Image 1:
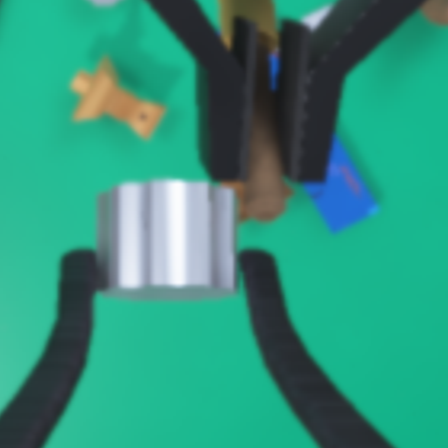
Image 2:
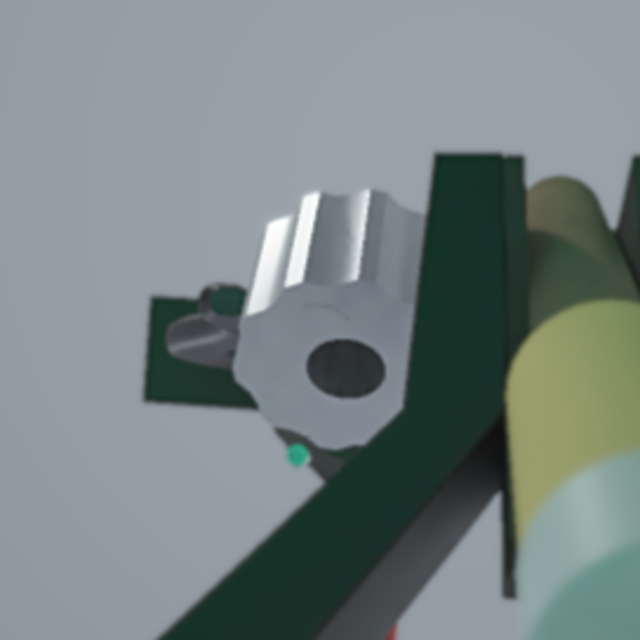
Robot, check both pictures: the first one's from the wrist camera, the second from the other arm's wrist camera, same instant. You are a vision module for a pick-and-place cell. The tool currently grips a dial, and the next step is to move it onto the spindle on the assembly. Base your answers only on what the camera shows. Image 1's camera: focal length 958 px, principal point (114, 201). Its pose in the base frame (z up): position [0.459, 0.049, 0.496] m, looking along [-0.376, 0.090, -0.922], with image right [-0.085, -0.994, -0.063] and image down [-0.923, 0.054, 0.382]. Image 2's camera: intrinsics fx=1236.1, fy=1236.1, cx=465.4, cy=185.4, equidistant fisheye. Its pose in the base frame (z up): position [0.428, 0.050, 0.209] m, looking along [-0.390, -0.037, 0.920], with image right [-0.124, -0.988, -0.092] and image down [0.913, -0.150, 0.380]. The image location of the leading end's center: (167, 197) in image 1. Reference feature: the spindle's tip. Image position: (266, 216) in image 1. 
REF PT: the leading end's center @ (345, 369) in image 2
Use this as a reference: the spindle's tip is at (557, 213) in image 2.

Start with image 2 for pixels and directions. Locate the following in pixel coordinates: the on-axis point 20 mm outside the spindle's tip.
(544, 166)

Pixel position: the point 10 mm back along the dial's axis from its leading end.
(353, 312)

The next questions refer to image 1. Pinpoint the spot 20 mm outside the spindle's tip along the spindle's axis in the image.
(275, 308)

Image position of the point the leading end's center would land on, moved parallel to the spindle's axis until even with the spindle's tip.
(166, 158)

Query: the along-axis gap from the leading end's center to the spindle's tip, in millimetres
8

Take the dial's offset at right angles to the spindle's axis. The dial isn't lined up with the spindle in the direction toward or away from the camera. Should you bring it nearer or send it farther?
Farther

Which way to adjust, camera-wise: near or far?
Far.

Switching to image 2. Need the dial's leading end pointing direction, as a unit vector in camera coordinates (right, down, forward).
[-0.01, 0.54, -0.84]

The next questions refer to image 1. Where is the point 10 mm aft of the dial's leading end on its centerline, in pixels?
(167, 253)

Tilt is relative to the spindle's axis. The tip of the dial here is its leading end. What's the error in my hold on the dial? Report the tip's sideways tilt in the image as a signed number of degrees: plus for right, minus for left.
3°

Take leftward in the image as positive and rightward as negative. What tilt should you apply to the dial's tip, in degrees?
3°

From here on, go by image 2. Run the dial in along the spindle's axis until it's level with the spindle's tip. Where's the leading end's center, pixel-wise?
(338, 399)

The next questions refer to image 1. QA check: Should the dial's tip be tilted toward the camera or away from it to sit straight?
The tip should be tilted 19° away from the camera.

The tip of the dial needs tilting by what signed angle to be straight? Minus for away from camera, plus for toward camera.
-19°

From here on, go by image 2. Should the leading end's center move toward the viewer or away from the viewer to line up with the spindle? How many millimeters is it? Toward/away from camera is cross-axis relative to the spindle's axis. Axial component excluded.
21 mm toward

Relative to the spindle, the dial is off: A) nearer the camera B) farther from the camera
B

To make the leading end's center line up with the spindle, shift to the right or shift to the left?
right

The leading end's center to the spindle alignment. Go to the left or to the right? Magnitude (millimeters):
21 mm right
